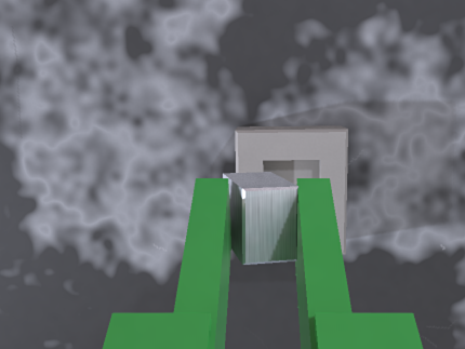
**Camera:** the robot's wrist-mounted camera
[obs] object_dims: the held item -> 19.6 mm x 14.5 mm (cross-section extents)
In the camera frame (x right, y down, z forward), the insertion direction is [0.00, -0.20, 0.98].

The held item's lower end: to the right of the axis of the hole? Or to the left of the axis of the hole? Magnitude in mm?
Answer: 16.1 mm left

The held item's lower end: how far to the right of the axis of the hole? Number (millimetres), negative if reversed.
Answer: -16.1

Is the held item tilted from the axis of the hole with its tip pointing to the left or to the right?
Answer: left

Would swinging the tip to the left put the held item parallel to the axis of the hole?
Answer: no

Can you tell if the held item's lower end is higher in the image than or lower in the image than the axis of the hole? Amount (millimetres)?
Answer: 5.5 mm higher

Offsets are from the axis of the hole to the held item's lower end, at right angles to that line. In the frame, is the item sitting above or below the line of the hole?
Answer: Above
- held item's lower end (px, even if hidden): [246, 204]
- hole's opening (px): [292, 195]
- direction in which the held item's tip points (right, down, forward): [-0.24, -0.19, 0.95]

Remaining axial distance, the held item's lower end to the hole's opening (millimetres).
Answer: Can't tell exactly when looking along the axis: roughly 40 to 62 mm. A look from the side would settle it.
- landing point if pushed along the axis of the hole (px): [250, 181]
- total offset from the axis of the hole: 17.0 mm
